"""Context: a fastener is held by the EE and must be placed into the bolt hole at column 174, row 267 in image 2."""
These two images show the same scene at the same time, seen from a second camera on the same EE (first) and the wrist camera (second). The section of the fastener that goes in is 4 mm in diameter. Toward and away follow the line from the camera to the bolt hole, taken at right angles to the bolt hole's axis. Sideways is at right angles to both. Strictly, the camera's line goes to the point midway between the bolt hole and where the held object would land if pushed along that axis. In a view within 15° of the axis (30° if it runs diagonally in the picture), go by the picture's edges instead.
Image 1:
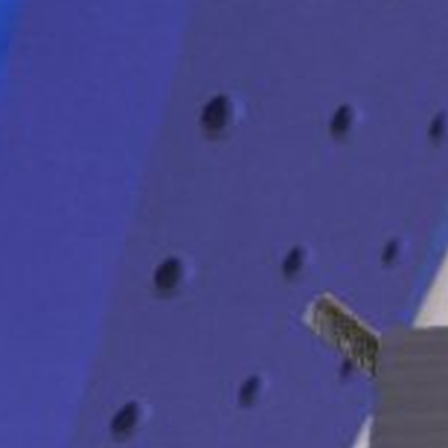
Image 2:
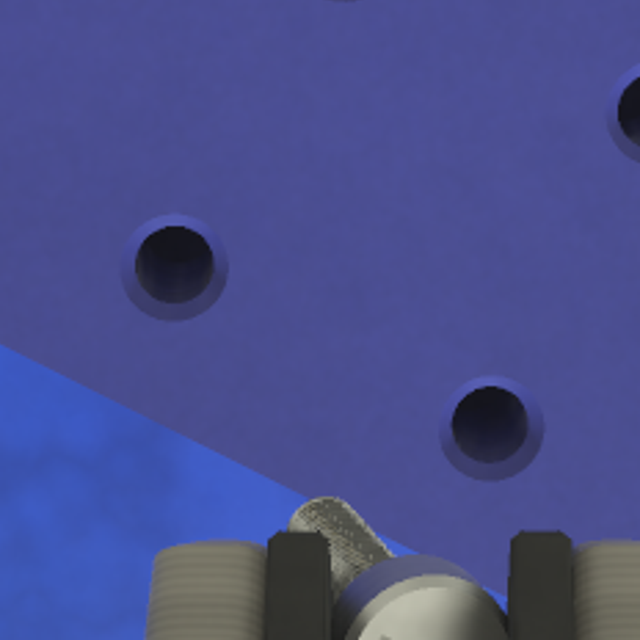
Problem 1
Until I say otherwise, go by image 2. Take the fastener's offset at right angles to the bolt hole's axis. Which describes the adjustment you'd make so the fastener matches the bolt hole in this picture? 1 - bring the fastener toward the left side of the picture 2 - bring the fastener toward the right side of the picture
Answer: 1
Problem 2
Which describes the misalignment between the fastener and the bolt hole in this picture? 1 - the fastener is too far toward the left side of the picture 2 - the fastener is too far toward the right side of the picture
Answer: 2
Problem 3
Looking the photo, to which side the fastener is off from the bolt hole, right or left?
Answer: Right
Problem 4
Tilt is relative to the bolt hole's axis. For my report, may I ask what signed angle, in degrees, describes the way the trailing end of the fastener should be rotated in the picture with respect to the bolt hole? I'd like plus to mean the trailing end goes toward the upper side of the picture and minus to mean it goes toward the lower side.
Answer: -3.7°
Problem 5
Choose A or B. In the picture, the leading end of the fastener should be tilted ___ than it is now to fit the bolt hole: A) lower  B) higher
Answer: B
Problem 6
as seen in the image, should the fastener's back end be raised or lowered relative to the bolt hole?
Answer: it should be lowered.
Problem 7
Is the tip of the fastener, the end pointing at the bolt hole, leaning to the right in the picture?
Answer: No
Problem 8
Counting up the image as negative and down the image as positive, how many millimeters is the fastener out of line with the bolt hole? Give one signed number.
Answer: +8 mm
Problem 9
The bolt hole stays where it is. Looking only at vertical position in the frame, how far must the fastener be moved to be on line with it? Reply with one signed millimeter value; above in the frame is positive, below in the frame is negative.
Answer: +8 mm
